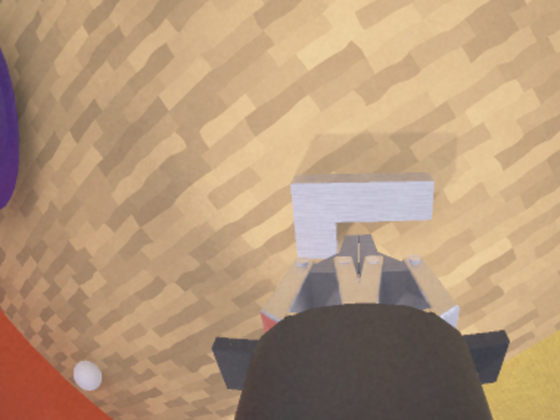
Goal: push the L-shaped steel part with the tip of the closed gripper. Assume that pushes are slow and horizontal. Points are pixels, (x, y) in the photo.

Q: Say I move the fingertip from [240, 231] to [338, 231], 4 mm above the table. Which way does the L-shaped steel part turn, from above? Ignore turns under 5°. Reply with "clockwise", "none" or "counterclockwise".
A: counterclockwise
